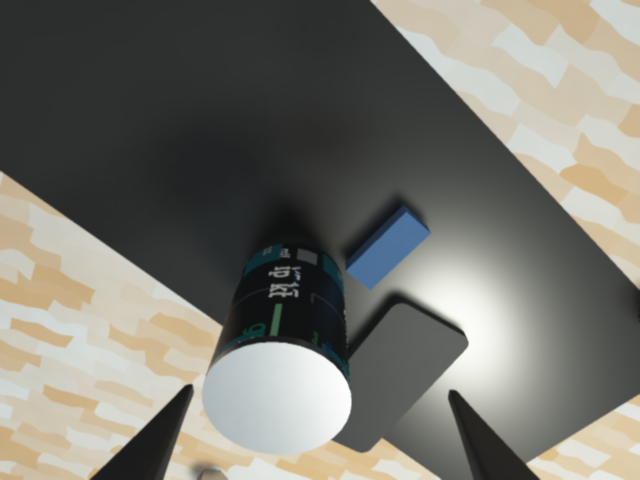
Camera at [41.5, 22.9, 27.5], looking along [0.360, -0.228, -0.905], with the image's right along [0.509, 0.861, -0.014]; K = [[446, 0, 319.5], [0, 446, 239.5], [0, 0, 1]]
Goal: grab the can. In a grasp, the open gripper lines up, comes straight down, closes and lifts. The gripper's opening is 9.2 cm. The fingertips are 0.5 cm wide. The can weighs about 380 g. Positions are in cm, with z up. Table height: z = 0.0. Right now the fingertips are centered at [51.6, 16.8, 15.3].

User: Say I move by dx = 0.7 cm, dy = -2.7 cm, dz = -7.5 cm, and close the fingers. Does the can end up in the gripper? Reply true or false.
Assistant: false

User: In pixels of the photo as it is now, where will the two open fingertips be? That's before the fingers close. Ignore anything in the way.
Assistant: [200, 314] and [373, 317]
